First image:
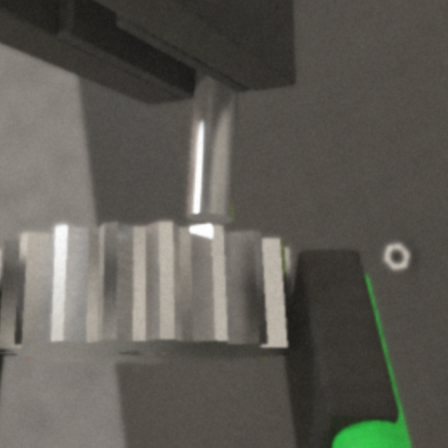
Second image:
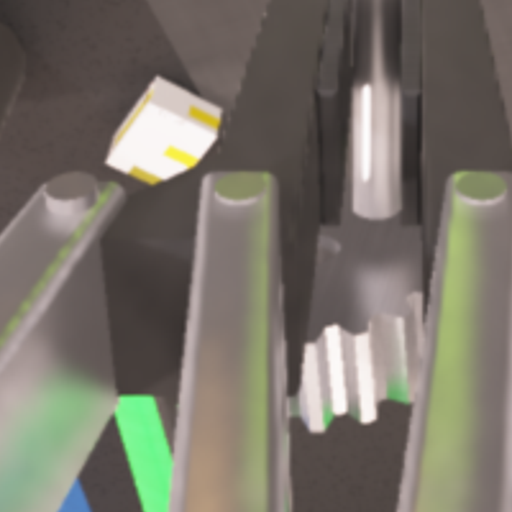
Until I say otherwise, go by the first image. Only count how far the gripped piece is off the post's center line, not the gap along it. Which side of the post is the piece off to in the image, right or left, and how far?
Left, 9 mm

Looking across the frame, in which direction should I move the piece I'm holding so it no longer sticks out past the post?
To the right.

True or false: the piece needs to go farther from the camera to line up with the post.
False

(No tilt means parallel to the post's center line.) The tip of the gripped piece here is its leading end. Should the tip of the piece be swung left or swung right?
It should be swung right.

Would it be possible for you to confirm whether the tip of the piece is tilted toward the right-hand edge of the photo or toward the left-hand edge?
It is tilted toward the left-hand edge.

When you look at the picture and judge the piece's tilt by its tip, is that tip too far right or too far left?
The tip is too far left.
